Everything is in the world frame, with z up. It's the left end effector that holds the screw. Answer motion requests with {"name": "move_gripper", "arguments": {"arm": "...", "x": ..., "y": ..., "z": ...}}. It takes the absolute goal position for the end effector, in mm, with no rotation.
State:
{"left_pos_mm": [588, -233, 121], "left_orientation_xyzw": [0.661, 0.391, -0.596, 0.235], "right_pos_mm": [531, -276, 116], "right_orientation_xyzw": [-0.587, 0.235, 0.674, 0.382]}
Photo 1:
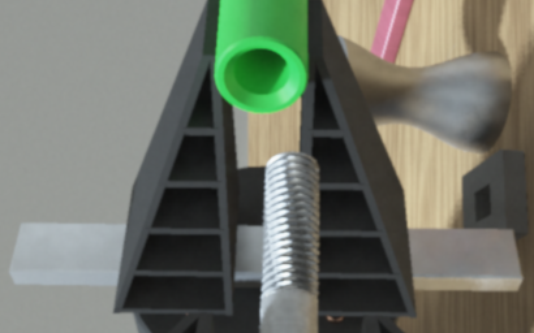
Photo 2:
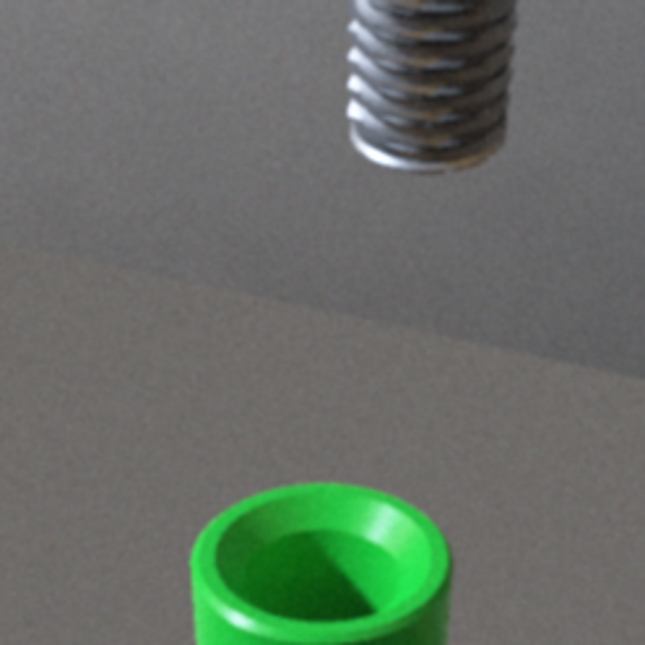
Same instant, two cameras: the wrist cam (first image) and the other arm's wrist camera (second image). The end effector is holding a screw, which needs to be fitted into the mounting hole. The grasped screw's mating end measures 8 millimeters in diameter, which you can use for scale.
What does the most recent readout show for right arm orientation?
[-0.587, 0.235, 0.674, 0.382]

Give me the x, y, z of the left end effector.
[588, -233, 121]

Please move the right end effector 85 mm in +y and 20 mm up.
{"name": "move_gripper", "arguments": {"arm": "right", "x": 531, "y": -191, "z": 136}}
